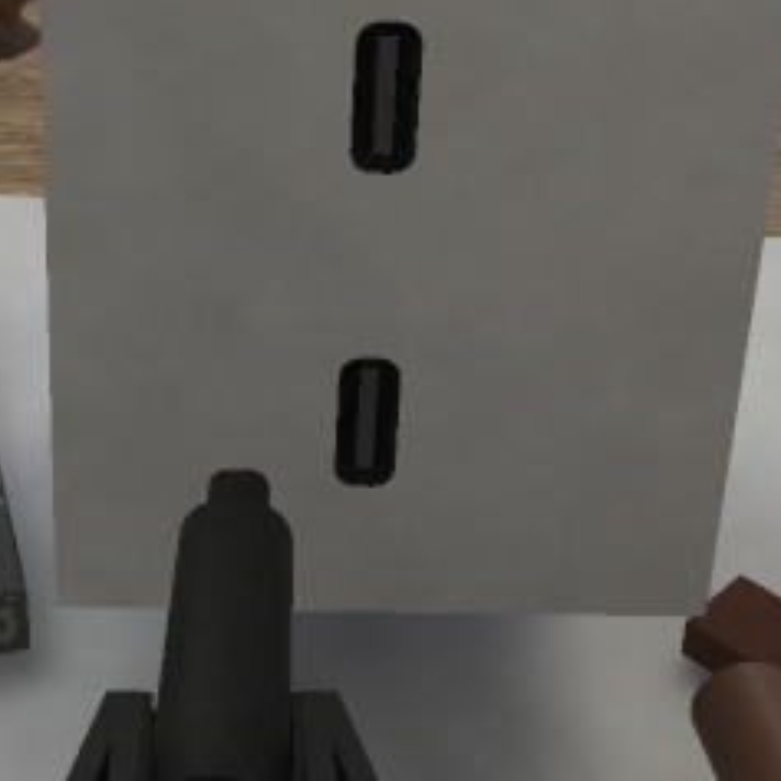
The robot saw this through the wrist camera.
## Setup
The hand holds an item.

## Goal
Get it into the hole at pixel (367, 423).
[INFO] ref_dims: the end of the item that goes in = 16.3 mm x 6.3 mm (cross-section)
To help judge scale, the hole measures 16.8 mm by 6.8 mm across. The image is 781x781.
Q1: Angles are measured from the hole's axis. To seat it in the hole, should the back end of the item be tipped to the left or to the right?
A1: right

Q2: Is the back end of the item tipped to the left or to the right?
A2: left

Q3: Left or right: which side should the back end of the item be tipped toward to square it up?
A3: Right

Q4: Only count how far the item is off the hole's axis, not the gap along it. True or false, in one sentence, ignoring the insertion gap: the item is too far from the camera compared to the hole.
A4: True, it is too far from the camera.

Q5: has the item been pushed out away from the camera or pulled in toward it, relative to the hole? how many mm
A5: pushed out away from the camera, 3.5 mm

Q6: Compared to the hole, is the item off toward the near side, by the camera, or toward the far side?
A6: Toward the far side, 3.5 mm.

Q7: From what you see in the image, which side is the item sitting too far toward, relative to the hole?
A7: The left

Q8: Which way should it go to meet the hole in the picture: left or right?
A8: Right

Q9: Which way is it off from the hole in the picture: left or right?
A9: Left

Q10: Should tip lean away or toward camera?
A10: toward

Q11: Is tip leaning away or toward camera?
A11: away
